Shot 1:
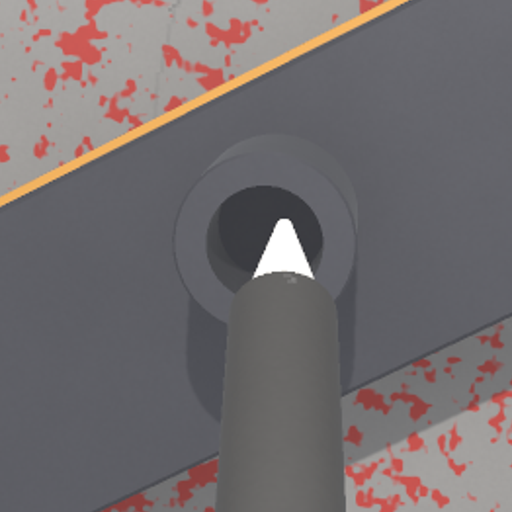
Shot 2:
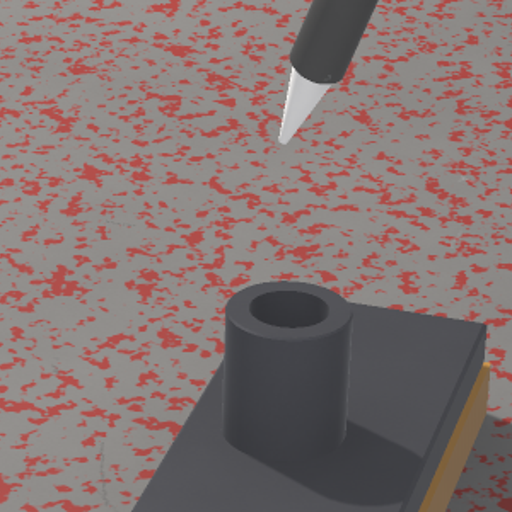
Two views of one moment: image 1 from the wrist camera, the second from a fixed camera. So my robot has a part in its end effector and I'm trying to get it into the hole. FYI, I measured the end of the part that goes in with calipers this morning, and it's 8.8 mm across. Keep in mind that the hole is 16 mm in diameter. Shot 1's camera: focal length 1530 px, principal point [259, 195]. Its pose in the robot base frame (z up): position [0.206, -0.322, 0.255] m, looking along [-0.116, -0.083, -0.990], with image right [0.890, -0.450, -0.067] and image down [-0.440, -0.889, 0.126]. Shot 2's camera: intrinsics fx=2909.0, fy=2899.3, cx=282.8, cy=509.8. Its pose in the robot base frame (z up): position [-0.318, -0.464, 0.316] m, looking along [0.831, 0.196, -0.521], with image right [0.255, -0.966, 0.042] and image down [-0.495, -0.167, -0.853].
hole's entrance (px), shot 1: [264, 244]
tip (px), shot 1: [284, 225]
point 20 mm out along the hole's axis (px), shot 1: [253, 269]
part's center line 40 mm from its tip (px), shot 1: [281, 442]
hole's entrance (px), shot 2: [289, 309]
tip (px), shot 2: [283, 141]
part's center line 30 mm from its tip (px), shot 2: [336, 20]
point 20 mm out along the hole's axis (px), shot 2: [293, 217]
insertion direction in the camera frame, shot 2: [-0.04, 0.85, 0.52]
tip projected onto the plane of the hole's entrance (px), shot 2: [276, 289]
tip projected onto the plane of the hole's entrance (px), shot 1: [296, 190]
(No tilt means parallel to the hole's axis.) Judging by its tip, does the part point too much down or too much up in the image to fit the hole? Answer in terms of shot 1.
up
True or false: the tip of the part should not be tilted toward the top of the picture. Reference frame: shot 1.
True
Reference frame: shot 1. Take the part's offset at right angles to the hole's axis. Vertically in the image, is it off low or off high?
High
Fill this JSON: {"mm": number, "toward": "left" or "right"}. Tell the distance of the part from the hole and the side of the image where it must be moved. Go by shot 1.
{"mm": 4, "toward": "left"}
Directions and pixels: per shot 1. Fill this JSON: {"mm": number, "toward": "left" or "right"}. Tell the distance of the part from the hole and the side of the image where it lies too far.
{"mm": 4, "toward": "right"}
